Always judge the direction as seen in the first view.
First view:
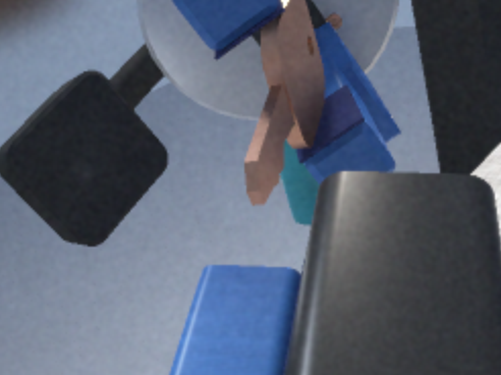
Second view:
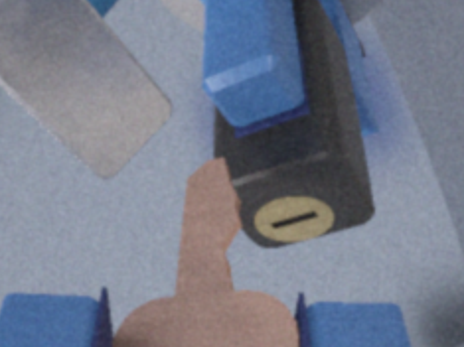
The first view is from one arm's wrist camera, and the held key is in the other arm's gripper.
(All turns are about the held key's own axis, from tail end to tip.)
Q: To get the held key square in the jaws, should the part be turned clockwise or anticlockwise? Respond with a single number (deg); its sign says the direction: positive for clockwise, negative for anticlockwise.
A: -21

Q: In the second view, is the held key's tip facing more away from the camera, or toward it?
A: away
